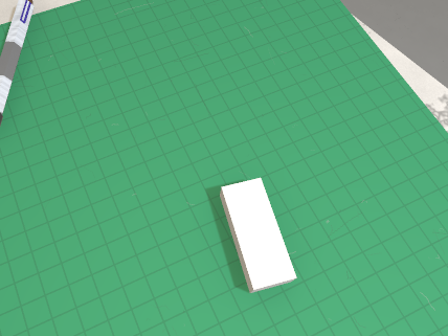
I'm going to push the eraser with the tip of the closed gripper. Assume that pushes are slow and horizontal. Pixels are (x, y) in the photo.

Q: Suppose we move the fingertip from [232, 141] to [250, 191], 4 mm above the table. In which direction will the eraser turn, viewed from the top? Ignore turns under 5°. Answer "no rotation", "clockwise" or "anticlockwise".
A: no rotation
